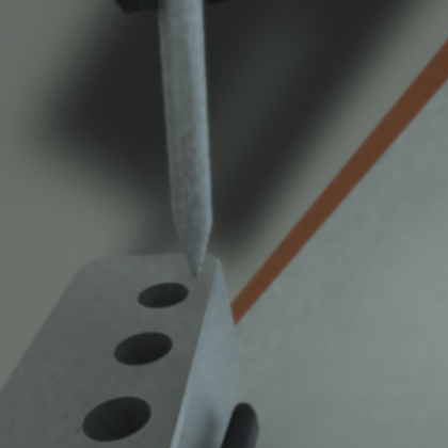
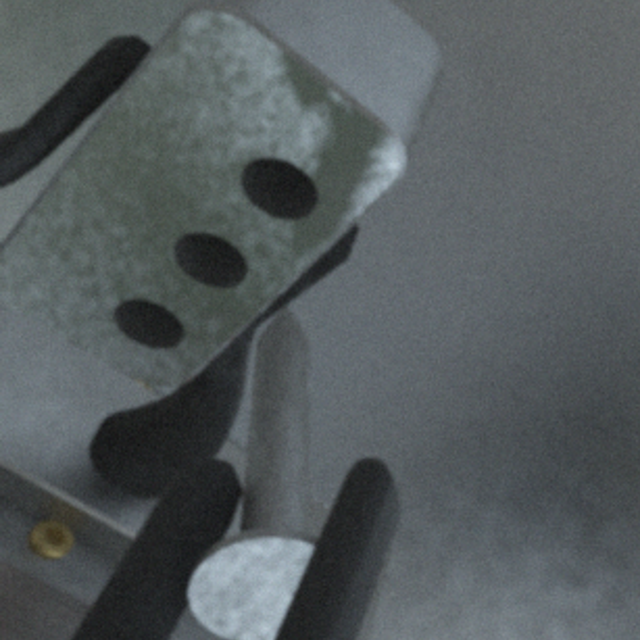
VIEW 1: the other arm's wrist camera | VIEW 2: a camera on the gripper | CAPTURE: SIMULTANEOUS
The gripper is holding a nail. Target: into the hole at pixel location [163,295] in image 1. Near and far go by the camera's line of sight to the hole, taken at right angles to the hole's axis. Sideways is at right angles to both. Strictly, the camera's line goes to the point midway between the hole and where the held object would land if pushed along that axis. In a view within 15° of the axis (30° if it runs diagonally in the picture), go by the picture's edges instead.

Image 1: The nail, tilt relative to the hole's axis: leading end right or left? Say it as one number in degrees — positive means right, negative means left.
-11
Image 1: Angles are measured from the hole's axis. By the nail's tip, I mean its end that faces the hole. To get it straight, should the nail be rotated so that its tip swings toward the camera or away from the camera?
Away from the camera
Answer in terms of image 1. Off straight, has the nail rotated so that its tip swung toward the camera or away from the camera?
Toward the camera
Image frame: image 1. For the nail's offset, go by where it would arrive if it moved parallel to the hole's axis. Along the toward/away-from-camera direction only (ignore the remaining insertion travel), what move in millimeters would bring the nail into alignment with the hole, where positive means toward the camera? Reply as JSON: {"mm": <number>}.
{"mm": -8.2}
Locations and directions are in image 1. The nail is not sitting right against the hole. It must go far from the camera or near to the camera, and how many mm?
Far from the camera, by 8.2 mm.
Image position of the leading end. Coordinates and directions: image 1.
(195, 277)
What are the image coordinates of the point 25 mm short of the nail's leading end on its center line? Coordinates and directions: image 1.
(182, 48)
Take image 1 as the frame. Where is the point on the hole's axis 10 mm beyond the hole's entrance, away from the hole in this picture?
(143, 227)
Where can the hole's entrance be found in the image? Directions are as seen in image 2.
(279, 189)
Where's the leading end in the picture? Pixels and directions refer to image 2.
(286, 309)
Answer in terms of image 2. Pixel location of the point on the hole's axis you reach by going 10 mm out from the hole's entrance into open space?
(244, 254)
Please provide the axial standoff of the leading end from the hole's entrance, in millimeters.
6.1 mm
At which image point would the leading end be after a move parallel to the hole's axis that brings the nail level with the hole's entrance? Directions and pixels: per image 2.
(304, 269)
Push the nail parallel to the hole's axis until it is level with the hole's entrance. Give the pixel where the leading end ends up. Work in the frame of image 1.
(205, 318)
